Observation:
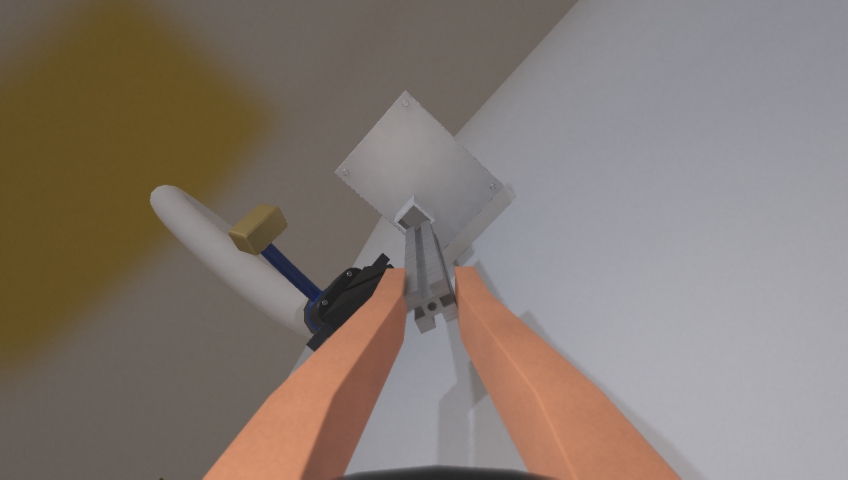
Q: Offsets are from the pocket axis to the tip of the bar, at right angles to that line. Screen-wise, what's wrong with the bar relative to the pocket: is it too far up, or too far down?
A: It's too far down on the screen.
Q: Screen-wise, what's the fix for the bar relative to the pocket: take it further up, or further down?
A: Take it further up on the screen.
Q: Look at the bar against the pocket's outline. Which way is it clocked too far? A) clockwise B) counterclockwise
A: A
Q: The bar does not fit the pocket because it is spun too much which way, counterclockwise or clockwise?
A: clockwise
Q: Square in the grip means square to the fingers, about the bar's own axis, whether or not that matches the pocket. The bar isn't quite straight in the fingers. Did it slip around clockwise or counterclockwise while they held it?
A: It slipped around counterclockwise, 23 degrees.
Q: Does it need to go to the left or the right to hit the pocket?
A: left
